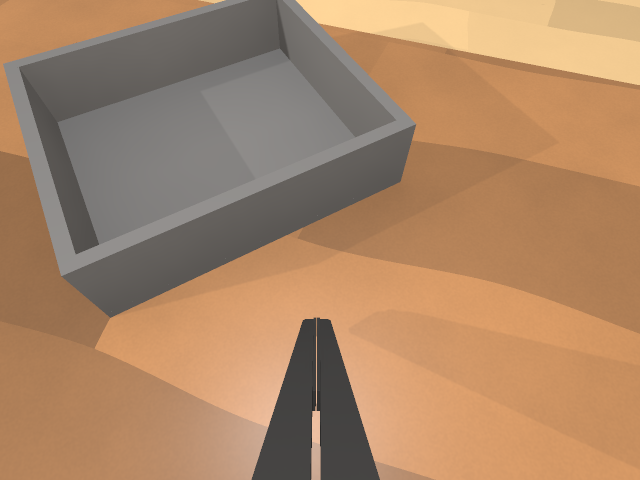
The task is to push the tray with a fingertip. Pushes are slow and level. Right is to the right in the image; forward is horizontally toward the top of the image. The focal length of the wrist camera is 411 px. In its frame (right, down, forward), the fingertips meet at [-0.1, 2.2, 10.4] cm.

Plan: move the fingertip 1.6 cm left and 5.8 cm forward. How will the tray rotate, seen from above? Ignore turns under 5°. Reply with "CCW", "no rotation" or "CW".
CCW

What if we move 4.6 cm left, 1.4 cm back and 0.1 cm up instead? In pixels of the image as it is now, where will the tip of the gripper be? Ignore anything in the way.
[116, 382]

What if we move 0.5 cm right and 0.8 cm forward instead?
[337, 298]

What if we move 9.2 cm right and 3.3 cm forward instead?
[628, 221]

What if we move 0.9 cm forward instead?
[316, 294]

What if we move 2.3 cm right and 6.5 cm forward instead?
[387, 139]
